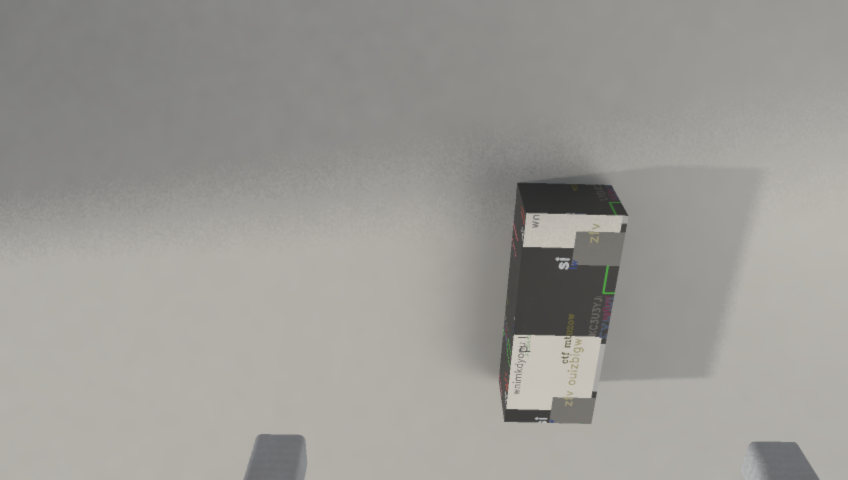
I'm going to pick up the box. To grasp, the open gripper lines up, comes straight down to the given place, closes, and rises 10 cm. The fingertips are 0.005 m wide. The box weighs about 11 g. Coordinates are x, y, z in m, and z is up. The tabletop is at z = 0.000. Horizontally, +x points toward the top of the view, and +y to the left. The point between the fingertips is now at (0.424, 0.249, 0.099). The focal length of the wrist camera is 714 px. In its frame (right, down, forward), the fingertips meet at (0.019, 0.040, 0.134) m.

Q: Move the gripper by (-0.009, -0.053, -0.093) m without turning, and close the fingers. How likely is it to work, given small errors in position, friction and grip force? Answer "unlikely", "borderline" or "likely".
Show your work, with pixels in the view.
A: Open fingertips: (525, 252) and (792, 256)
Their height above the table: 0.006 m
Way in: a finger hits the box at (517, 288).
Answer: unlikely

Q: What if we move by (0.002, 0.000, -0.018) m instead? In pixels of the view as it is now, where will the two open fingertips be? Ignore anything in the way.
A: (319, 378) and (712, 384)
